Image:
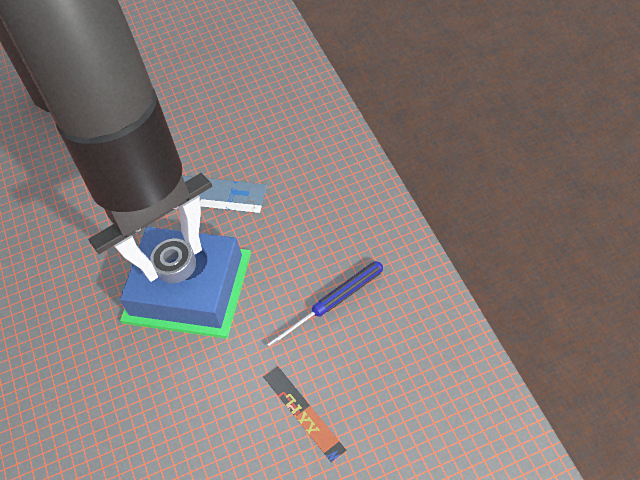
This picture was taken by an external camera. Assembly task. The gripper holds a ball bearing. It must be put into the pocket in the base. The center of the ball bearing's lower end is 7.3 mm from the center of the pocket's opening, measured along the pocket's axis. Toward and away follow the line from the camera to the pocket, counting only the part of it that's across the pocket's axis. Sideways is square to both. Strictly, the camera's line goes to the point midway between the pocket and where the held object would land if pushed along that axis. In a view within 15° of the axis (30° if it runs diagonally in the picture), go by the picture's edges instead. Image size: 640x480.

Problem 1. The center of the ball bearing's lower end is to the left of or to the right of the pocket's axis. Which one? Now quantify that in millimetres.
left, 9.0 mm
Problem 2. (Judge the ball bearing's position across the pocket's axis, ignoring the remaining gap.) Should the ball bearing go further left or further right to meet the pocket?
right
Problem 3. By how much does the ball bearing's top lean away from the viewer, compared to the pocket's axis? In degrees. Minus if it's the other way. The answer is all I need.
1.8
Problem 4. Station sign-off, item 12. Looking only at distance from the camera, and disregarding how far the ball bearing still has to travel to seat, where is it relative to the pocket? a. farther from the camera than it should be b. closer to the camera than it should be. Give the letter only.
b
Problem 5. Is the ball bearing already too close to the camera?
Yes
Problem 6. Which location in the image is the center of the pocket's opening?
x=185, y=261
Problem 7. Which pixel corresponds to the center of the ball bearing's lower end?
x=175, y=265
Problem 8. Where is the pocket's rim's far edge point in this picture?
x=178, y=245
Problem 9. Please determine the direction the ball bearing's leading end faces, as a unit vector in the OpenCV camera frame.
[0.12, 0.55, 0.83]
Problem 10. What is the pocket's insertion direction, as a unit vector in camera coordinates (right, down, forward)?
[0.08, 0.54, 0.84]
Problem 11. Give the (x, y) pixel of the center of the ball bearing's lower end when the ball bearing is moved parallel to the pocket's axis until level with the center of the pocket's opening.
x=177, y=269
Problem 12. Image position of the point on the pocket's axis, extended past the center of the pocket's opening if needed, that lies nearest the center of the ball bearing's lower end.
x=183, y=256
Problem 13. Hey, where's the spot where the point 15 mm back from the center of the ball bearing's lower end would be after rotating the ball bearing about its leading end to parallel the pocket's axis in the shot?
x=171, y=256
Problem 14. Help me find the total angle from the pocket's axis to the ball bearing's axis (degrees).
2.9 deg
